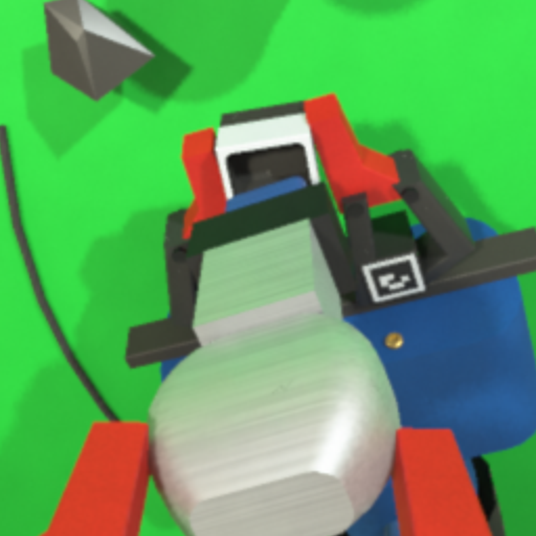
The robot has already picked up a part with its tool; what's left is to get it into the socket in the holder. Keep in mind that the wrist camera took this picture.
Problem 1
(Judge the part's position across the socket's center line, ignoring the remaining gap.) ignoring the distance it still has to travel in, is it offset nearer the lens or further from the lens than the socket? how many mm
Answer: further from the lens, 4.5 mm
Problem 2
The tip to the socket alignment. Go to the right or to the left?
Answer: left
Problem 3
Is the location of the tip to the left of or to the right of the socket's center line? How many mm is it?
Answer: 1.0 mm right
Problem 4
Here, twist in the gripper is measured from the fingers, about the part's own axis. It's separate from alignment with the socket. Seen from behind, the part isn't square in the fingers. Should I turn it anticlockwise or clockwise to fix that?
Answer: clockwise
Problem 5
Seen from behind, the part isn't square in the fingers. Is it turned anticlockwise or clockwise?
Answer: anticlockwise
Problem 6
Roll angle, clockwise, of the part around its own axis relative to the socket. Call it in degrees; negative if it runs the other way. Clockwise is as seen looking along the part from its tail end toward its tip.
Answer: -10
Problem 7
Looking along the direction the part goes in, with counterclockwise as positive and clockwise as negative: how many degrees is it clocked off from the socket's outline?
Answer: 10°
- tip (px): (272, 210)
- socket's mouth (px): (269, 174)
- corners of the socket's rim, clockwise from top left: (223, 154), (304, 140), (314, 193), (234, 206)
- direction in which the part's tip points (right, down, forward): [0.01, -0.35, 0.94]
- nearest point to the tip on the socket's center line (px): (268, 193)
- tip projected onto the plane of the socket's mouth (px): (272, 189)
